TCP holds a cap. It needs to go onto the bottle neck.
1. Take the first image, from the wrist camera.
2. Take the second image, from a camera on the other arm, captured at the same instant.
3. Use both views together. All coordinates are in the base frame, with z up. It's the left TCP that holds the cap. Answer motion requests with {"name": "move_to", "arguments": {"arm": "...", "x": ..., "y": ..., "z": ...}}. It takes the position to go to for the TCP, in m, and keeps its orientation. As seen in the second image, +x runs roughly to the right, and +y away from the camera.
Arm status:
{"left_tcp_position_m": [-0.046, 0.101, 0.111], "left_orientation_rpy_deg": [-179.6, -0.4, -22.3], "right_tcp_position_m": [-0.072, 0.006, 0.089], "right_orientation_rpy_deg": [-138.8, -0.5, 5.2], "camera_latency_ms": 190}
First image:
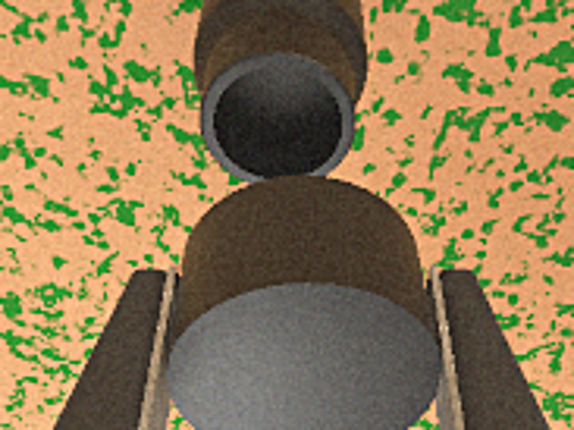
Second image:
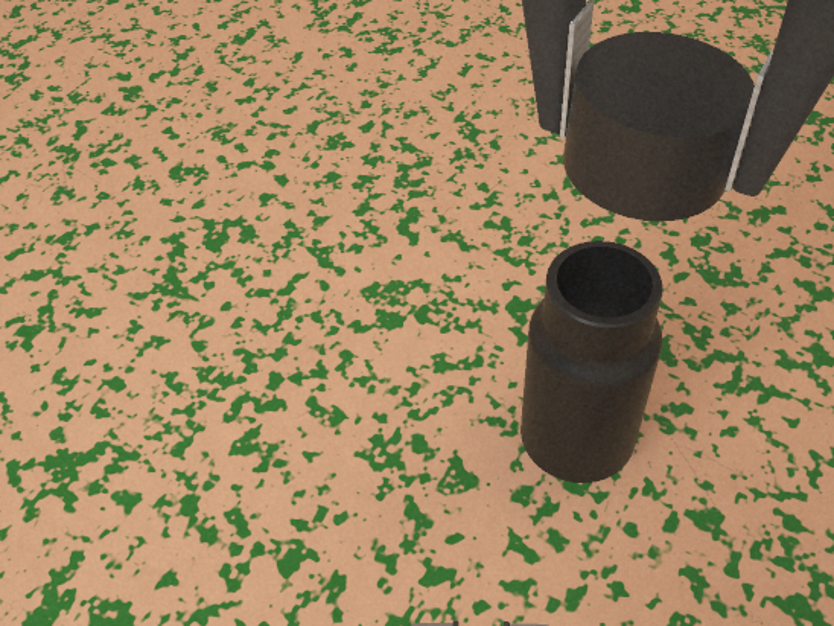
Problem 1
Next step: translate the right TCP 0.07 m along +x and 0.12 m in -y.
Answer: {"name": "move_to", "arguments": {"arm": "right", "x": -0.002, "y": -0.114, "z": 0.089}}
